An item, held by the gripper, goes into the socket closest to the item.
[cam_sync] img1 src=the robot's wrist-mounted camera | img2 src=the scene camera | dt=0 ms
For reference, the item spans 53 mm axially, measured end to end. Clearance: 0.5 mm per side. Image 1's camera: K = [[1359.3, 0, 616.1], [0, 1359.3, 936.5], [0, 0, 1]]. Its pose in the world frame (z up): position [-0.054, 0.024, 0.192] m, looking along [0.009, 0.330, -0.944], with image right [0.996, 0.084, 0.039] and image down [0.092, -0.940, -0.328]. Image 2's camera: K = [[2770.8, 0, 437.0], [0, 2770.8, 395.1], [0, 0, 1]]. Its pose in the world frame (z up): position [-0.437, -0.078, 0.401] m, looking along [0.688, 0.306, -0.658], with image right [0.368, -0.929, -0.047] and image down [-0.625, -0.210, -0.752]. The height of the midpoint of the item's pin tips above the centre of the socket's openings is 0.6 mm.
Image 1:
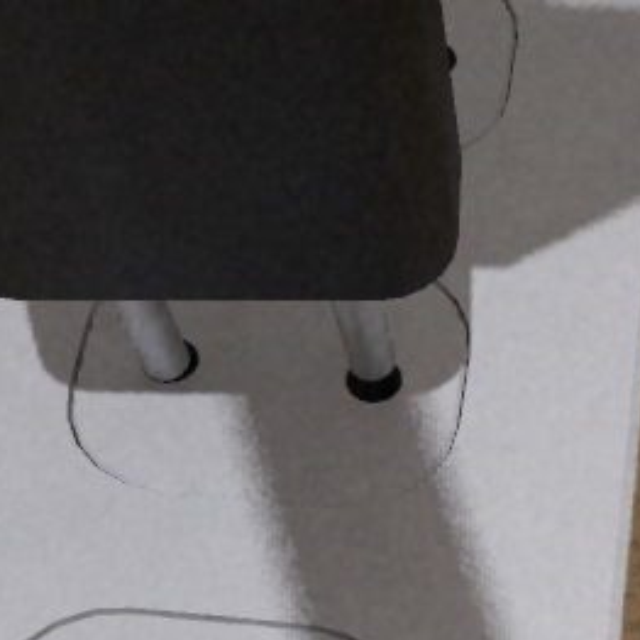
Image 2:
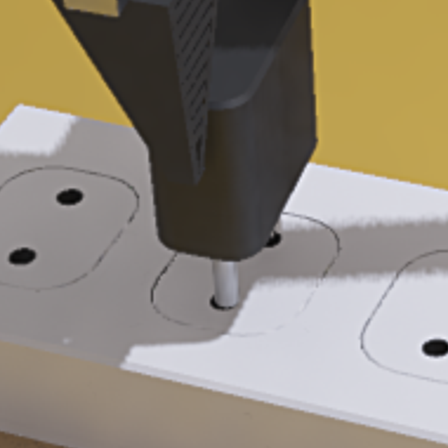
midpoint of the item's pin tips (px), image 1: [270, 364]
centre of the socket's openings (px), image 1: [272, 369]
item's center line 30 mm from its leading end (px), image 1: [167, 75]
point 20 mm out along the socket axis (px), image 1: [221, 187]
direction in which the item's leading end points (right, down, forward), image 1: [0.00, 0.28, 0.96]
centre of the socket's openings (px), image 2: [246, 269]
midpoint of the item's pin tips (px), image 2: [245, 267]
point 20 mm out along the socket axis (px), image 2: [235, 181]
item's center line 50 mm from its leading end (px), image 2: [227, 45]
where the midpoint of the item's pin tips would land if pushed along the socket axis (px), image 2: [245, 269]
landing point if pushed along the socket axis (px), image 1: [271, 369]
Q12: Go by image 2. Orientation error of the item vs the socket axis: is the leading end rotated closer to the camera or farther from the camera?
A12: farther
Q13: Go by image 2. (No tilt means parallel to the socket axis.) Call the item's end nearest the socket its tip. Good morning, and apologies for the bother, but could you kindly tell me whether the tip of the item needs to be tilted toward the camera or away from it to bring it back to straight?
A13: Toward
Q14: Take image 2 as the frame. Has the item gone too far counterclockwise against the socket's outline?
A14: Yes
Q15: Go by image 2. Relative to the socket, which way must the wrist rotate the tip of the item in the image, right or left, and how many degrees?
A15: Right, 2 degrees
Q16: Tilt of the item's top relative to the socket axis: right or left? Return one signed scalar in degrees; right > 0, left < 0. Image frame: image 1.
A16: -3
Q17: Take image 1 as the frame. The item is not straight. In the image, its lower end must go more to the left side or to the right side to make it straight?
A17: left
